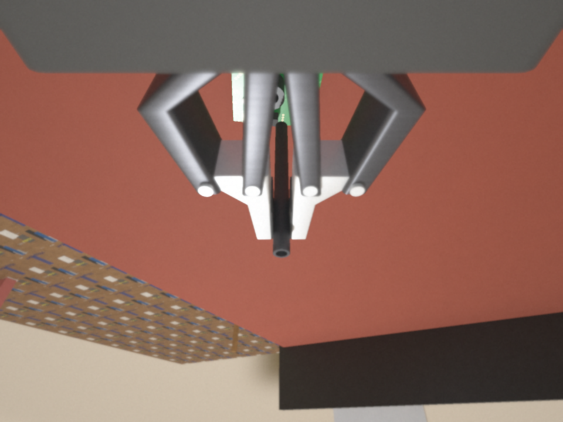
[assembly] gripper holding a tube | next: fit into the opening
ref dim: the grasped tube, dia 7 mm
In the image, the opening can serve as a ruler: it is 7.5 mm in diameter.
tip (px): [281, 126]
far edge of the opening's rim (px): [271, 104]
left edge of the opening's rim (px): [265, 97]
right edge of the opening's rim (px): [278, 98]
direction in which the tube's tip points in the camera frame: [0.00, -0.79, 0.62]
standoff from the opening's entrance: 9.0 mm
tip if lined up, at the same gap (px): [271, 107]
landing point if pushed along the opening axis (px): [281, 117]

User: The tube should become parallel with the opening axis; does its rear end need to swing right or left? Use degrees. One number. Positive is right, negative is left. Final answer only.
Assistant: 0

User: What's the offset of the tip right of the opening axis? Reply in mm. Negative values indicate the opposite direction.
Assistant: +5.7

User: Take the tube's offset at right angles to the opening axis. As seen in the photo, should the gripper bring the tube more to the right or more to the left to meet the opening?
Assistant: It should bring it more to the left.

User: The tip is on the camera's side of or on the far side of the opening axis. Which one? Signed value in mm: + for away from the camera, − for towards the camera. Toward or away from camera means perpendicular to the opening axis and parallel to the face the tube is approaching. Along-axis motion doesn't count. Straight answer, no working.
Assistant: +12.1

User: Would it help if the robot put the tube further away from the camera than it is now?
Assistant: No
